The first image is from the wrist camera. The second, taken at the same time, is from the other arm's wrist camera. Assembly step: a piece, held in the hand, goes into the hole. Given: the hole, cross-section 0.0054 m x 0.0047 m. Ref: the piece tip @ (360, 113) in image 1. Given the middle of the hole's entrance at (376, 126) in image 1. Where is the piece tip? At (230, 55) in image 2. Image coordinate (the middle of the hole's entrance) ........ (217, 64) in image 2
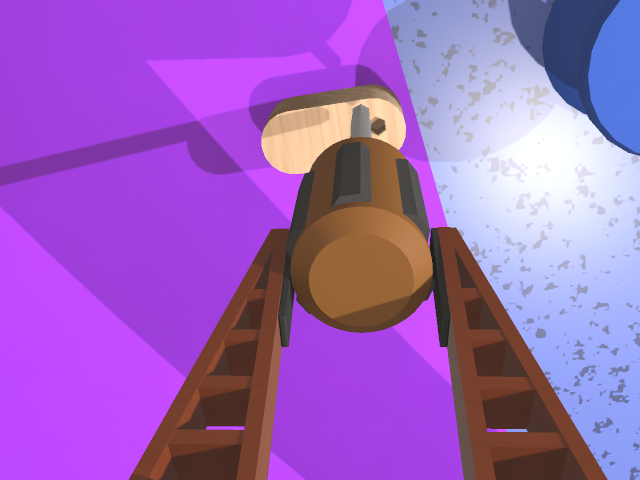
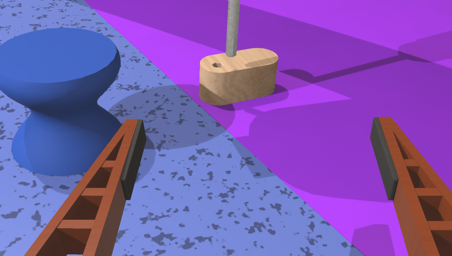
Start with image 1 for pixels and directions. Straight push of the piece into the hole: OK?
No. Turn the piece 8 deg counterclockwise, as seen from its rear end. Shift the piece 4.6 mm right and 5.7 mm toward the bottom of the picture. Then guide it straight in.
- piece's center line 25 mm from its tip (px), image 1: (360, 140)
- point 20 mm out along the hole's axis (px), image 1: (378, 146)
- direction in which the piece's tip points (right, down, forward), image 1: [0.05, -0.42, 0.90]
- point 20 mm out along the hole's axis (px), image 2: (219, 26)
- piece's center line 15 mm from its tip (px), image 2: (232, 25)
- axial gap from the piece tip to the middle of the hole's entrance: 7.8 mm
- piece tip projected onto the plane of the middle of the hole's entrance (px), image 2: (229, 69)
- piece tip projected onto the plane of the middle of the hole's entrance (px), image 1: (360, 106)
